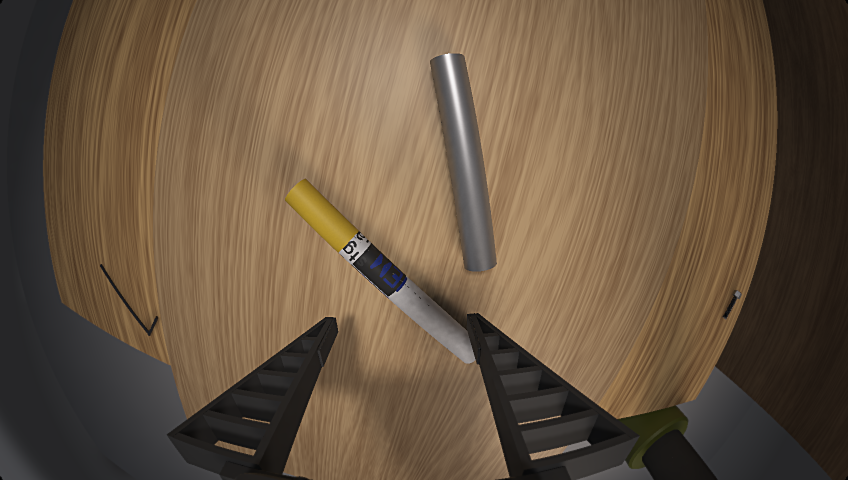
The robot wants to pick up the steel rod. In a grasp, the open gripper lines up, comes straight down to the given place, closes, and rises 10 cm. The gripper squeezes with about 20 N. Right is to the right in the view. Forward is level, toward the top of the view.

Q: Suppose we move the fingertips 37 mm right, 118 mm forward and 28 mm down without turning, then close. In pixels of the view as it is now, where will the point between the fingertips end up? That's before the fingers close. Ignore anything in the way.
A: [475, 78]

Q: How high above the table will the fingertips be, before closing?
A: 8 mm

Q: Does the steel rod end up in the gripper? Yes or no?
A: Yes

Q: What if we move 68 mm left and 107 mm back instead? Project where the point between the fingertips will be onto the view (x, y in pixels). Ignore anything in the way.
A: [310, 448]
